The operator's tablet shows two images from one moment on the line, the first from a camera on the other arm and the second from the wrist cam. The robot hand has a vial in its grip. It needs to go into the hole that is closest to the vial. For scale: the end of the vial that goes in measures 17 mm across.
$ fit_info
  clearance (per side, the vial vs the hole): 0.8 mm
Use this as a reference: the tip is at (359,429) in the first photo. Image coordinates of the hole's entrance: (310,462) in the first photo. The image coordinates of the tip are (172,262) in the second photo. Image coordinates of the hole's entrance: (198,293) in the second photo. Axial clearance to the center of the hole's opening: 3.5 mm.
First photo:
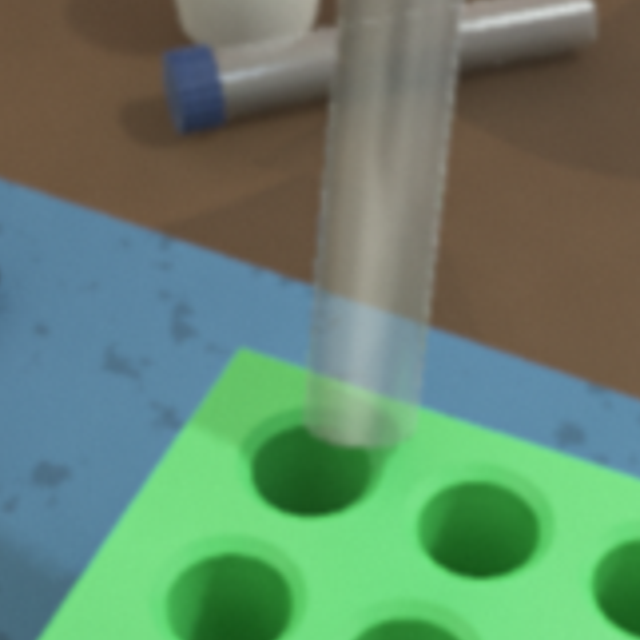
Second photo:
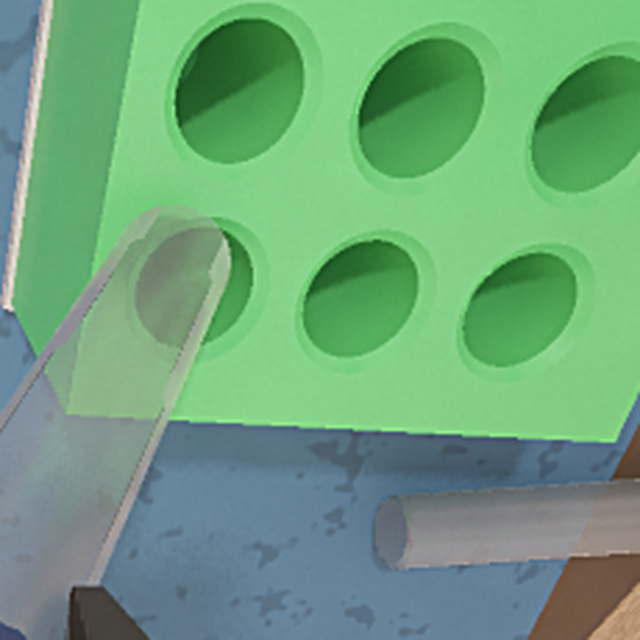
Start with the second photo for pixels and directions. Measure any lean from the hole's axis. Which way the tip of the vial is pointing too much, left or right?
It points too much to the right.
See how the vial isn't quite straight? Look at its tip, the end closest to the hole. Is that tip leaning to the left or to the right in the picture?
Right
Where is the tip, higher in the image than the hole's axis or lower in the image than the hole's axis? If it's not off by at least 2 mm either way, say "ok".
Higher
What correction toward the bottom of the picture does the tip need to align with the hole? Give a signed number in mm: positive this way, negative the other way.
6
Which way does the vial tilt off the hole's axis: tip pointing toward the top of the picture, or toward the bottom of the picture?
Up
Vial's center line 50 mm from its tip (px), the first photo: (391,102)
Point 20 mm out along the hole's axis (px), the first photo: (308,371)
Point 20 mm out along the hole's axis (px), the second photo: (240,339)
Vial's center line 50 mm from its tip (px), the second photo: (91,410)
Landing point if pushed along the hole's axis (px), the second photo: (165,255)
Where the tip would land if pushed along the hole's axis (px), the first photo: (358,444)
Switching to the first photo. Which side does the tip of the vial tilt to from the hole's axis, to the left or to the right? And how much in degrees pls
Left, 5°
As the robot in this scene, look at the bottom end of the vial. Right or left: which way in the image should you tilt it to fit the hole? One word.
right
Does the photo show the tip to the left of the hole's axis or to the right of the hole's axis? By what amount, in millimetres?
Right, 7 mm
